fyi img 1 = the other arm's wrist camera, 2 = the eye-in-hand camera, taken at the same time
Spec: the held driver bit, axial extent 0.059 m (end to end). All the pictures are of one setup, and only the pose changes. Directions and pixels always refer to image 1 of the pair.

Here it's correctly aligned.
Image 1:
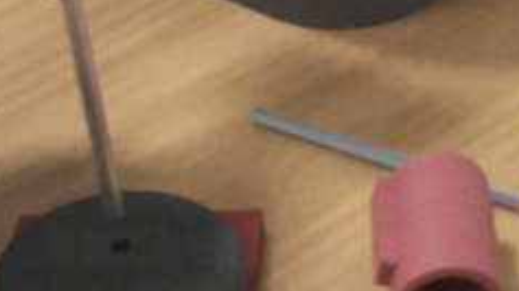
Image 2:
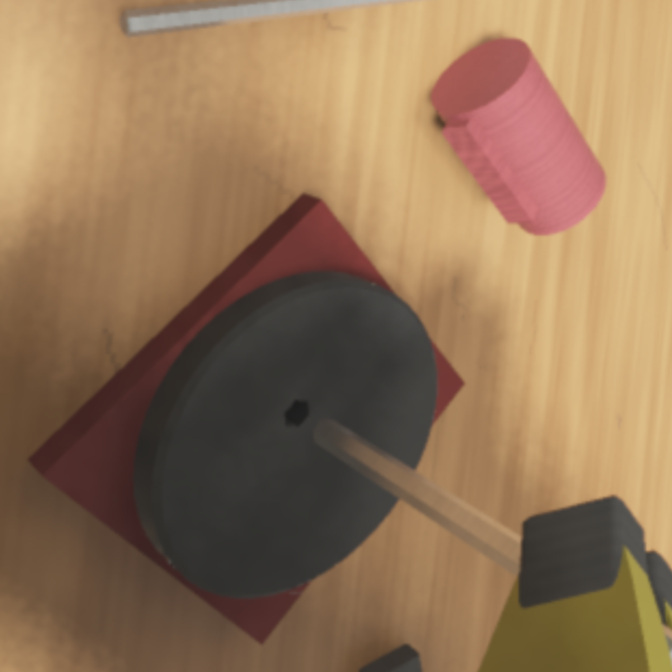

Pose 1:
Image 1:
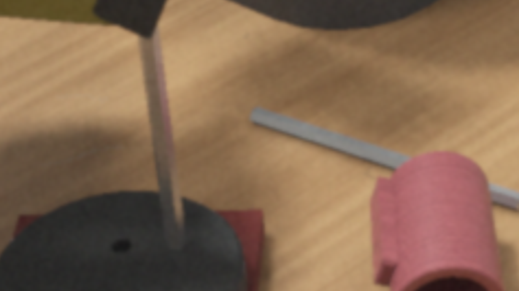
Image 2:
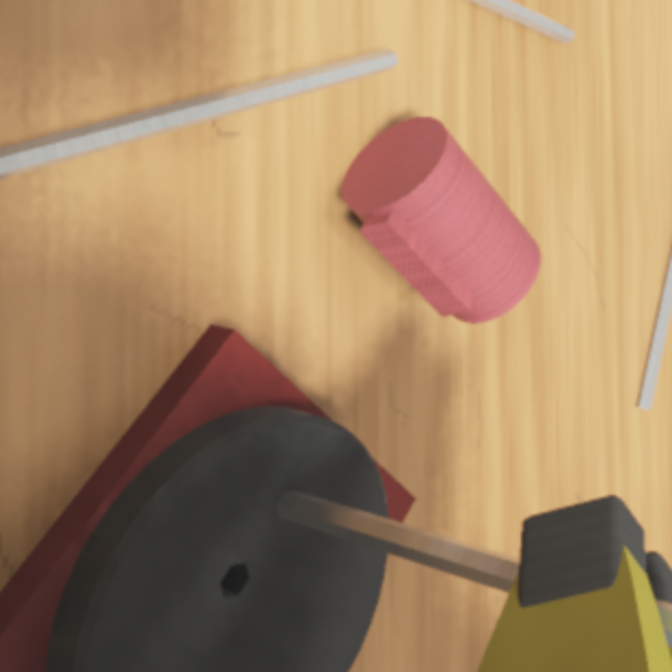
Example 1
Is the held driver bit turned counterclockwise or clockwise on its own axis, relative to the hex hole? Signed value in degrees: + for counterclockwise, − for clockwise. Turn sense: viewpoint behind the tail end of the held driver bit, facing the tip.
0

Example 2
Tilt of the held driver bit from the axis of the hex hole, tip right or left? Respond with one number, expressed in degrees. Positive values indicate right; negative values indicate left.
-1

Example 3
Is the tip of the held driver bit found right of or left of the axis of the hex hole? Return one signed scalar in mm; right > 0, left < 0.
+9.1

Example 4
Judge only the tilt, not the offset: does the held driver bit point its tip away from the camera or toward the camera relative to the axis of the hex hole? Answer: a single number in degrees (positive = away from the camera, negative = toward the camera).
-1
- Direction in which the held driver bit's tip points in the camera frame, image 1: [0.08, 0.67, 0.74]

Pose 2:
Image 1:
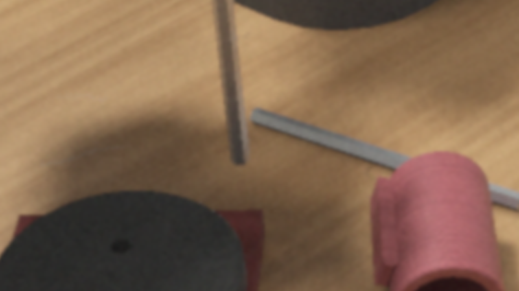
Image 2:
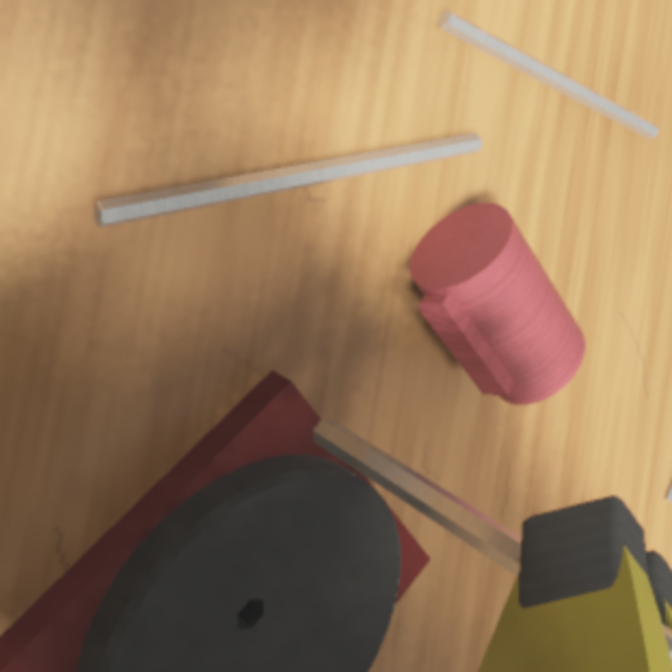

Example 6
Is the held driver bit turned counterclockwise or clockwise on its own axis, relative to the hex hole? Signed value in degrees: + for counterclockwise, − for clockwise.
+4

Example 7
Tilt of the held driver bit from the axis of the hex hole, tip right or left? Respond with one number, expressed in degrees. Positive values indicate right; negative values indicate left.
0

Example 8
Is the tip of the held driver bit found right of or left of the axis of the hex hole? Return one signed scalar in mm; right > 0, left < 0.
+22.1

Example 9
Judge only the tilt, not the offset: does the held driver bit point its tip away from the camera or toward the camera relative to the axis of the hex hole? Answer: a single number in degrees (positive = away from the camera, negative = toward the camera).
+1
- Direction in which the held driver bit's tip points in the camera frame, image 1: [0.10, 0.64, 0.76]

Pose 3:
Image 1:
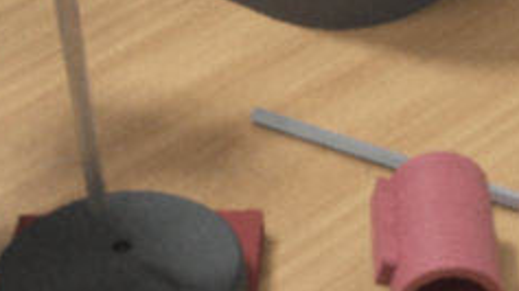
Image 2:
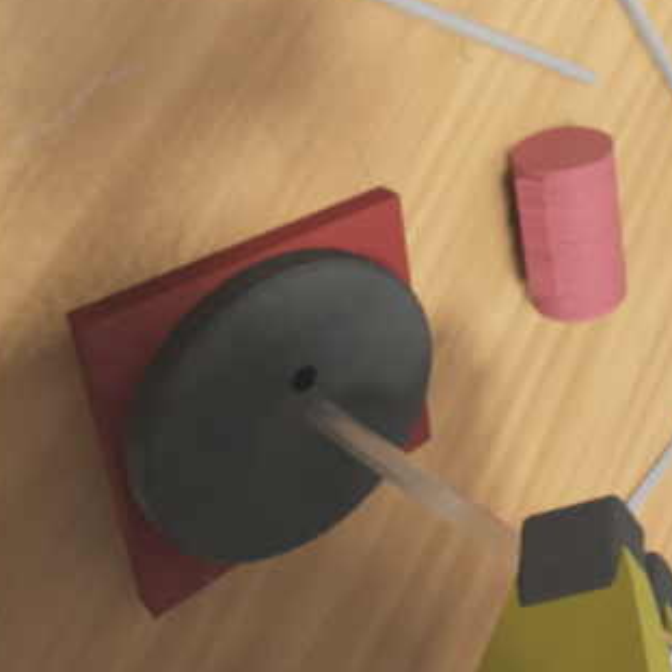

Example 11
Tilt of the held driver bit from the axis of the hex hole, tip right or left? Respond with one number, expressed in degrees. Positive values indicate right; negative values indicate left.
-2

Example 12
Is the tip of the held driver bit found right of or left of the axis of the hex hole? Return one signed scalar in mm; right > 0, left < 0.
-2.3

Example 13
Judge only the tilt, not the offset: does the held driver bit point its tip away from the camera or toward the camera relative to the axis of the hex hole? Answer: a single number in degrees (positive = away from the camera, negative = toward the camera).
-1
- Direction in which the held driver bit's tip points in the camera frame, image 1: [0.06, 0.67, 0.74]

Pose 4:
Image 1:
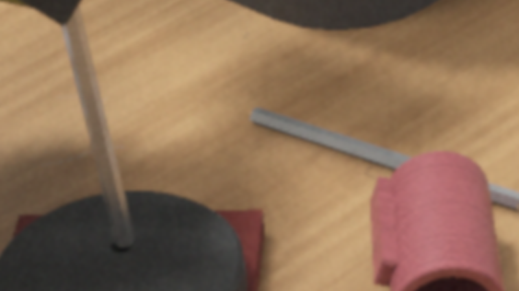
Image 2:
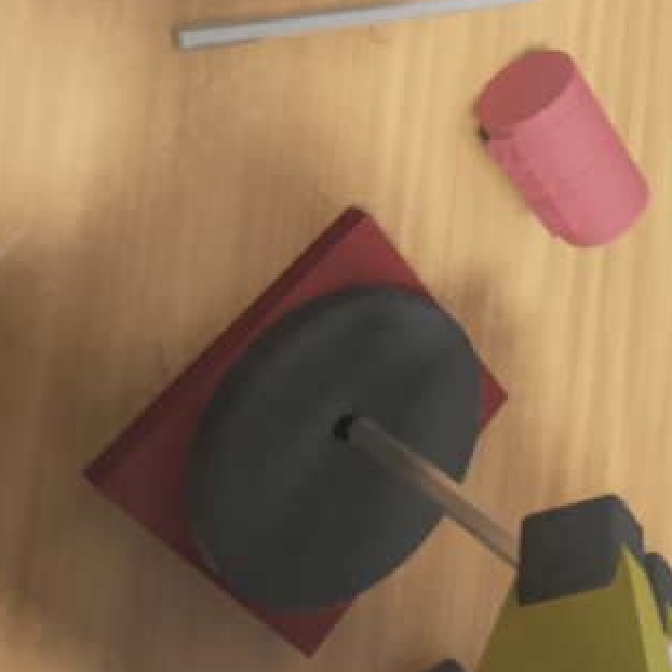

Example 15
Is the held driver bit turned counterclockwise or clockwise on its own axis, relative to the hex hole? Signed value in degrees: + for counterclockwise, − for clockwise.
+11

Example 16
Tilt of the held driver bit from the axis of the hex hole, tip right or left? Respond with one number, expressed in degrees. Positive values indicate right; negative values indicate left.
+2

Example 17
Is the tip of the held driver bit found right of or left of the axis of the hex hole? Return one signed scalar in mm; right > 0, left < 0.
+0.8

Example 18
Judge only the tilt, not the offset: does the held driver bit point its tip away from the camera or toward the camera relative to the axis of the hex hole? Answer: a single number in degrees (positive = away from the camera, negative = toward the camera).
-4
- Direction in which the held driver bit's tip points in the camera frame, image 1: [0.14, 0.70, 0.70]

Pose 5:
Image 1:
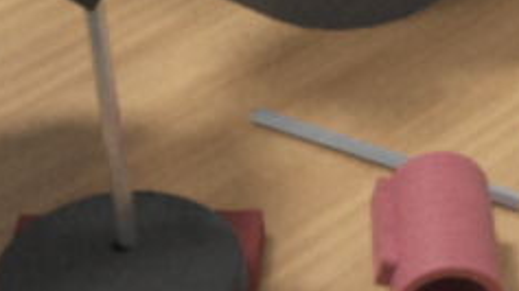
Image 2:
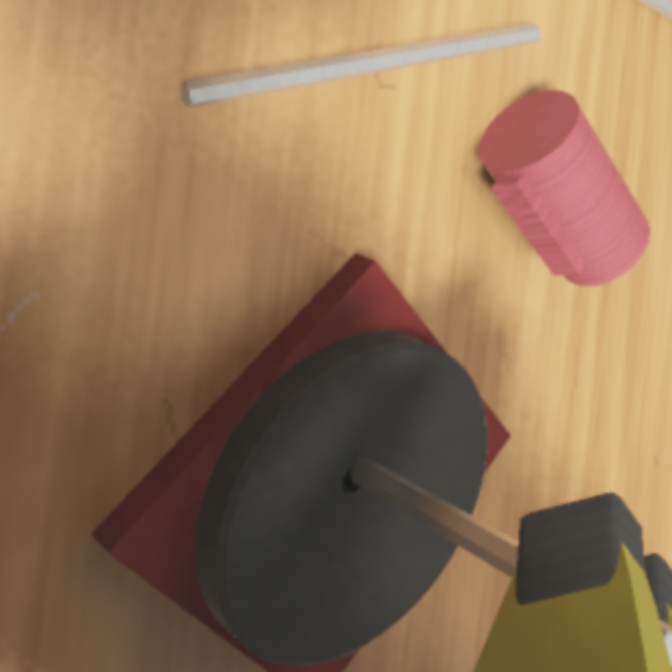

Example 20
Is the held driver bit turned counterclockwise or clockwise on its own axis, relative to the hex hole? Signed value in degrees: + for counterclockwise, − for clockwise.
0

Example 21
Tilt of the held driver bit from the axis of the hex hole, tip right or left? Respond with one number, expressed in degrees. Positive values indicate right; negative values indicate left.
-3

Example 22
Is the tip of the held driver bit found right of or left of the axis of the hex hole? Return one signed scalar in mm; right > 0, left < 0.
+1.3

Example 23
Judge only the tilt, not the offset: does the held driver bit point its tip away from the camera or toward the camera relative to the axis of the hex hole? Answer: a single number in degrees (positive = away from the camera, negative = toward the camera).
-10
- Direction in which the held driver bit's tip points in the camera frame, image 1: [0.08, 0.78, 0.62]
